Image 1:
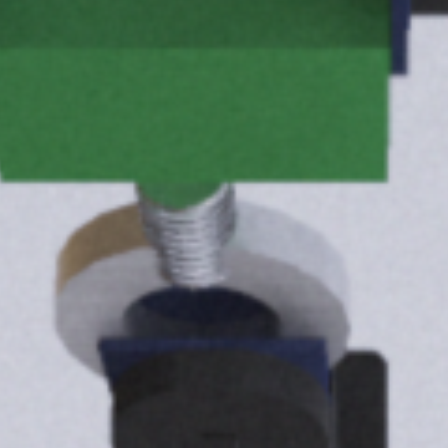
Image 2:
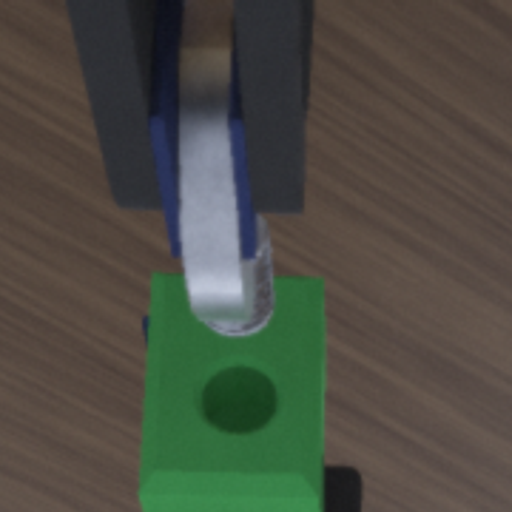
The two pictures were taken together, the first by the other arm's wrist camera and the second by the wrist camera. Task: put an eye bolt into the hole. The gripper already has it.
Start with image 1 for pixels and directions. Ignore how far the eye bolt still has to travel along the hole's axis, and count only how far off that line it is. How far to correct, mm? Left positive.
-4.9 mm
